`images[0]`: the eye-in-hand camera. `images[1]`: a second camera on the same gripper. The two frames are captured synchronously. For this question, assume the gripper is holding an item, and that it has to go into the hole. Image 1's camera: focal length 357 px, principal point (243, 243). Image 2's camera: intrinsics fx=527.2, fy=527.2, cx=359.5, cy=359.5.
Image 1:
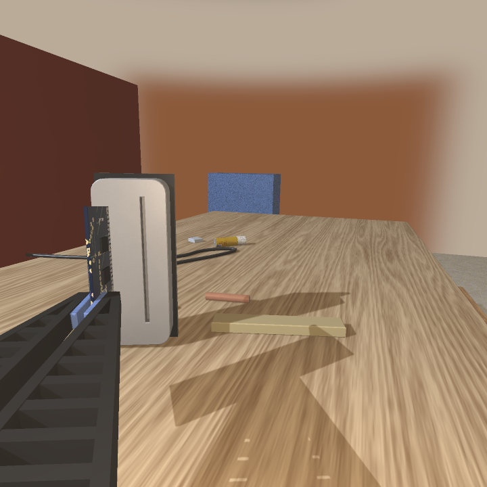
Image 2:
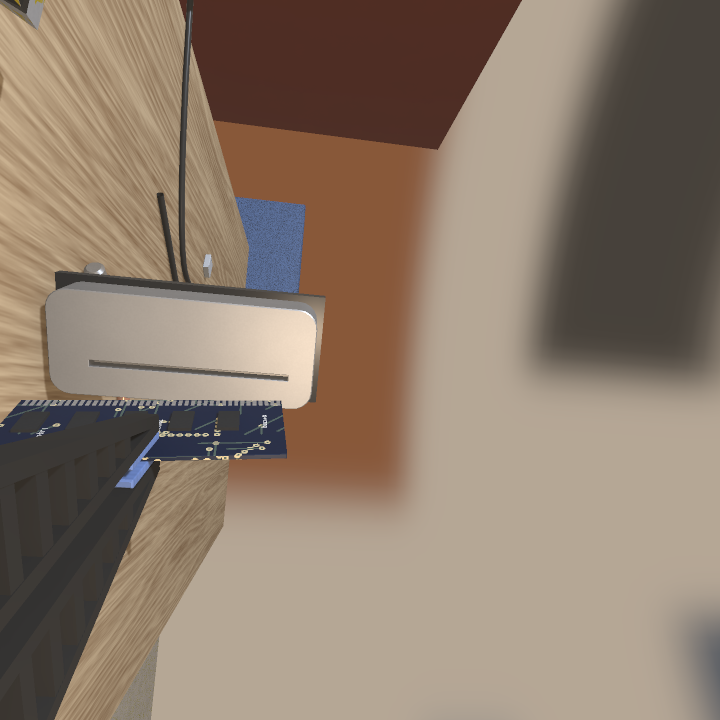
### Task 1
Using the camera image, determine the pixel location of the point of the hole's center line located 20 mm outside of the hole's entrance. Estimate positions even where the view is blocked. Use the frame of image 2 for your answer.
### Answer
(179, 387)
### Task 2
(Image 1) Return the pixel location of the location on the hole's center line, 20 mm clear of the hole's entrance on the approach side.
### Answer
(137, 271)
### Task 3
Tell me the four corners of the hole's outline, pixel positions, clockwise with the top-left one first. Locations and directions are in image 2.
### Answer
(90, 360), (285, 375), (285, 381), (91, 366)
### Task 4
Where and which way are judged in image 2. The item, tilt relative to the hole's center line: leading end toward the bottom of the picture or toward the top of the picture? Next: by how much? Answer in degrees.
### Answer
Up, 4°
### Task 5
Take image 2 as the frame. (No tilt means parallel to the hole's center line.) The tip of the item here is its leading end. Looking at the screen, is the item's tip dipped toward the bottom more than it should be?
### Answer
No
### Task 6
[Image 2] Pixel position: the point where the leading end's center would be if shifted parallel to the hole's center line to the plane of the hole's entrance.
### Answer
(190, 356)
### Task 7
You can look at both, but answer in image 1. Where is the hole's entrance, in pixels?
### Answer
(144, 262)
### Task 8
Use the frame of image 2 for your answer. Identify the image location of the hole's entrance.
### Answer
(190, 370)
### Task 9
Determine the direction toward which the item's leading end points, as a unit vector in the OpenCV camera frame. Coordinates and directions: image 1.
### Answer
[-0.14, -0.10, 0.99]
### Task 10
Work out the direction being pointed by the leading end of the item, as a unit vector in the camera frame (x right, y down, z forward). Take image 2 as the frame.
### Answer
[-0.18, -0.38, 0.91]
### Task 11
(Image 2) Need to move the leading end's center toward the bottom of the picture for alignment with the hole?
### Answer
Yes
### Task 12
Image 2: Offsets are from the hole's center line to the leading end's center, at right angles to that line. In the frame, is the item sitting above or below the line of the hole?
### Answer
Above
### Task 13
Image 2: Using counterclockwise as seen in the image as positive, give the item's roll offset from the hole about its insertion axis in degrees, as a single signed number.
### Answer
2
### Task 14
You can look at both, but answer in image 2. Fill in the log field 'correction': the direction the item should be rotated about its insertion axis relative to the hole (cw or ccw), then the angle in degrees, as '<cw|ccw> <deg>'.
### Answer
cw 2
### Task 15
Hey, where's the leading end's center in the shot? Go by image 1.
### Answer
(112, 288)
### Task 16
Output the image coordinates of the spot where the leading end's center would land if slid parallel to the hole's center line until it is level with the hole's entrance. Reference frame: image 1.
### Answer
(134, 262)
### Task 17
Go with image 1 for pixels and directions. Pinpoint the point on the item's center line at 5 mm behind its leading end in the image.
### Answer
(109, 290)
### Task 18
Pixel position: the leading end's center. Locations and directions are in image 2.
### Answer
(157, 402)
